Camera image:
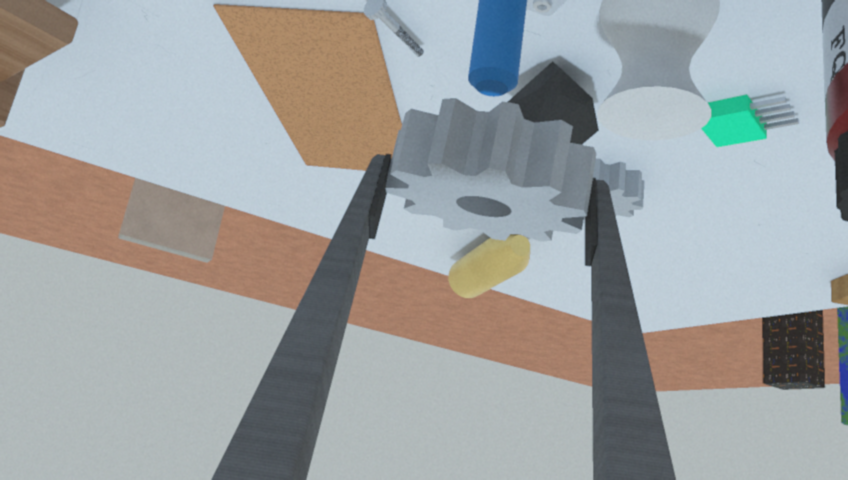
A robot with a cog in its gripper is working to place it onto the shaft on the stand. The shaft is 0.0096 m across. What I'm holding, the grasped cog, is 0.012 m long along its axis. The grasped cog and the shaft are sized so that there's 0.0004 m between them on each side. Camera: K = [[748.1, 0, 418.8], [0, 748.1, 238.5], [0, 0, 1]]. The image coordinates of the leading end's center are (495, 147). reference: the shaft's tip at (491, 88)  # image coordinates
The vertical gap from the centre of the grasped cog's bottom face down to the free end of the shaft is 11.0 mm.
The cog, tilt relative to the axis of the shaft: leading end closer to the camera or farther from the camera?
Closer

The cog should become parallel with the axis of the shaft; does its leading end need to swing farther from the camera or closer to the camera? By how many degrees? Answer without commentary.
Farther, 2°

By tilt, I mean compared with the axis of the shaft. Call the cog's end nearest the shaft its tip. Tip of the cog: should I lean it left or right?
Left.

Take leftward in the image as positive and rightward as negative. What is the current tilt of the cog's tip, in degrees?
-4°

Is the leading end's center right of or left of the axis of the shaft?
Right

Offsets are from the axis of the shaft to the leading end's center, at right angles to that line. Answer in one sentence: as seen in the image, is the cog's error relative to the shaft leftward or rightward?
Its error is rightward.

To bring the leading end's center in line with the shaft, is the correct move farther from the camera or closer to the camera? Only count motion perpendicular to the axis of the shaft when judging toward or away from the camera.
Closer

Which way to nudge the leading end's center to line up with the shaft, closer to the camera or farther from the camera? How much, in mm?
Closer, 3 mm

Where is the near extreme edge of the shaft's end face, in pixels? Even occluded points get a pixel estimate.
(492, 79)

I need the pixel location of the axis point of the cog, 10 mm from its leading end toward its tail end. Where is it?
(485, 196)

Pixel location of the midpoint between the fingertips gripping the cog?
(488, 176)

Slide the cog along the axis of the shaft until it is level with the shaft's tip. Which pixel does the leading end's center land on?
(502, 96)

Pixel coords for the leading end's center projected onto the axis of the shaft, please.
(485, 140)

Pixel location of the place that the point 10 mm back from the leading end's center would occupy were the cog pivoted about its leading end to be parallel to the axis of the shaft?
(489, 196)

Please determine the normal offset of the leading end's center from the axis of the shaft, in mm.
3 mm
